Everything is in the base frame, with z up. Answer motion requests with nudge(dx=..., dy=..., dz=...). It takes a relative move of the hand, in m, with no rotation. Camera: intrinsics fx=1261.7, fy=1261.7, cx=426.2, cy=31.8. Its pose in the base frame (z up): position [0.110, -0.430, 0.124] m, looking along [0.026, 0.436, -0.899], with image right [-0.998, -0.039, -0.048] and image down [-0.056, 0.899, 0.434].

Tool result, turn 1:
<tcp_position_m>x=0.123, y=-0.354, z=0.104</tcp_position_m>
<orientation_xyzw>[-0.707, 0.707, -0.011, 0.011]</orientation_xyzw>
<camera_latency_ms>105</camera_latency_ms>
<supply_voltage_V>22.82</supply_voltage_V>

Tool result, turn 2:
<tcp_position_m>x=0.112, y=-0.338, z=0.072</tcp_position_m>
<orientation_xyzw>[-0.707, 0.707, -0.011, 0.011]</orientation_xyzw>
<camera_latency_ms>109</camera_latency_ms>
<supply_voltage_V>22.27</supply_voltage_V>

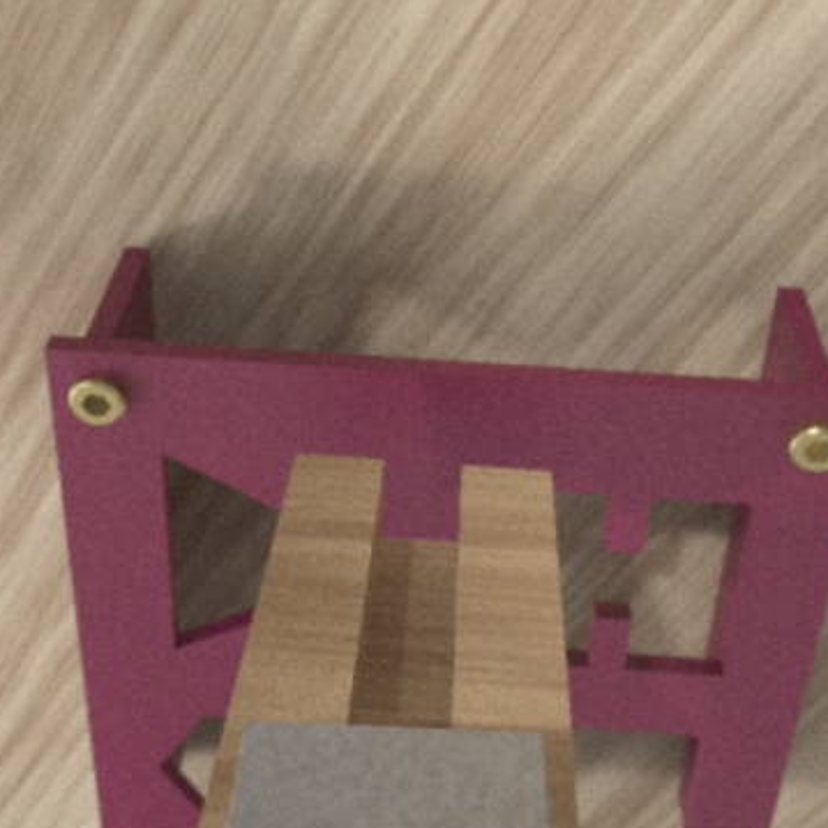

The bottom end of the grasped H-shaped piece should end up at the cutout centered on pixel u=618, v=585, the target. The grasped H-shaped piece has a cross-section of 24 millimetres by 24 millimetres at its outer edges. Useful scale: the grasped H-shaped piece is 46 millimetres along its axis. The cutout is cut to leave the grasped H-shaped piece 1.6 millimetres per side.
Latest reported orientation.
[-0.707, 0.707, -0.011, 0.011]

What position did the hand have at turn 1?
x=0.123, y=-0.354, z=0.104

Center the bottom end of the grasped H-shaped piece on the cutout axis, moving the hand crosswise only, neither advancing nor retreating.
nudge(dx=-0.022, dy=0.016, dz=0.000)
